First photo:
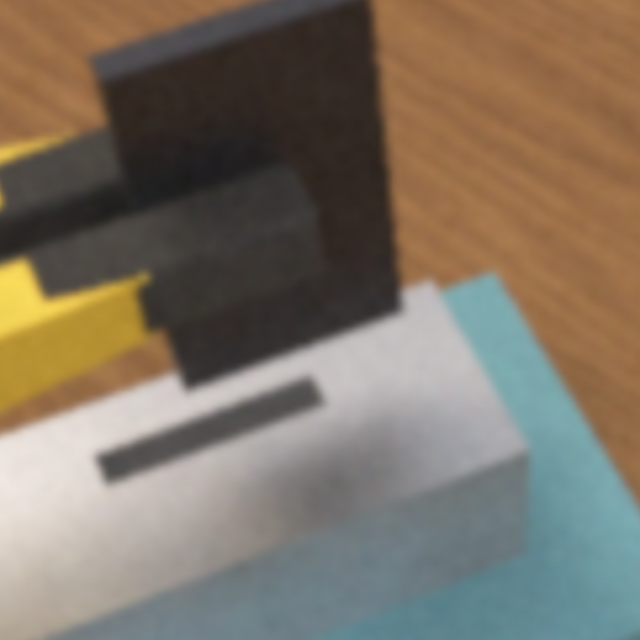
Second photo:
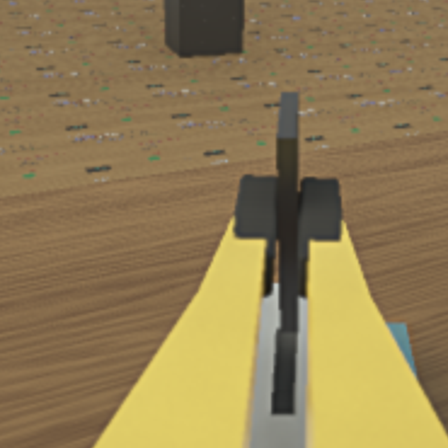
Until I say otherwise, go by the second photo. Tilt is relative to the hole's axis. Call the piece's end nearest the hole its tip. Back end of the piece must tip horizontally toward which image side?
Right
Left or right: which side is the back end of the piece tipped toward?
Left
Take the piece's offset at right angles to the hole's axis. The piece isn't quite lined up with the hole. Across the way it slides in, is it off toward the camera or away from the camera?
away
